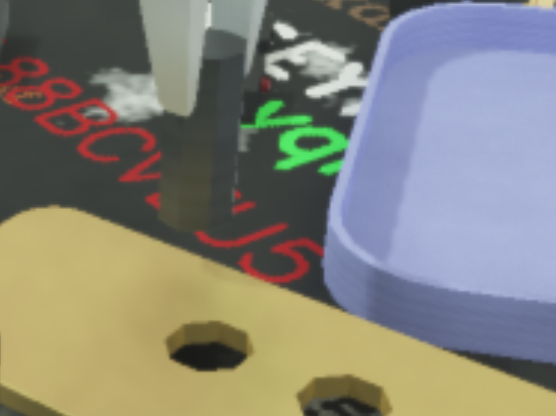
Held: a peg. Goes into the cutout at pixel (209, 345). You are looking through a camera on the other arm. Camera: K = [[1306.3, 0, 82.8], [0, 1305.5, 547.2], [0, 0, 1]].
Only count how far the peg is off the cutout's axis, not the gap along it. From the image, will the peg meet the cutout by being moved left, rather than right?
No
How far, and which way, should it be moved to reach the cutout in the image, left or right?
4.0 mm right
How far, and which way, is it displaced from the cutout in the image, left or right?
4.0 mm left
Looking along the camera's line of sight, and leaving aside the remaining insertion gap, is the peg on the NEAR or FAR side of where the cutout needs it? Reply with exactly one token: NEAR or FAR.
FAR
